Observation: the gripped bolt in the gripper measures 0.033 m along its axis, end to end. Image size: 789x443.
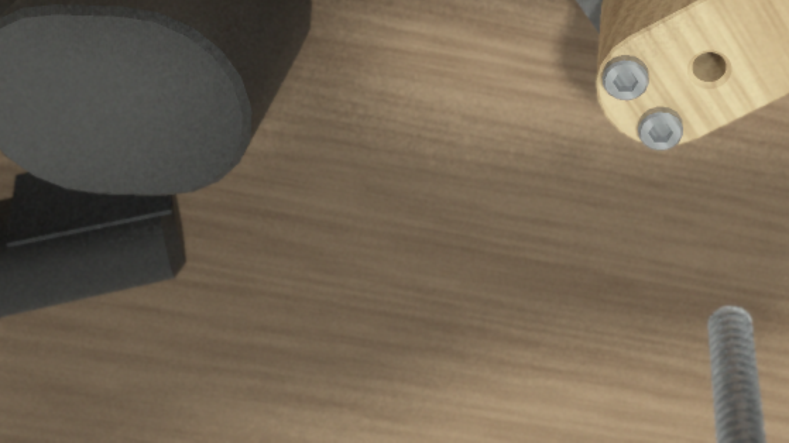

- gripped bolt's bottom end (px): (729, 321)
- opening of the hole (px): (709, 69)
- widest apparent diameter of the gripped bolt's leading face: 44 px
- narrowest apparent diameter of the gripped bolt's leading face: 33 px
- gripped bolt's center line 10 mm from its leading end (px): (737, 406)

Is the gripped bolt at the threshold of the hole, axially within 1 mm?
no
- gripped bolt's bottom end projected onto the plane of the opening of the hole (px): (704, 53)

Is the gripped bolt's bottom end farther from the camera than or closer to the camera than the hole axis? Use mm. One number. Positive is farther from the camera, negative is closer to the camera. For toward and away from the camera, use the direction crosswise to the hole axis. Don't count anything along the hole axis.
-2

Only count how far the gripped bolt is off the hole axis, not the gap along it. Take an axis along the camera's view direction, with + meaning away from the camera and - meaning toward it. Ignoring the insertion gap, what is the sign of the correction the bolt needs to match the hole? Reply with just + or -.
+
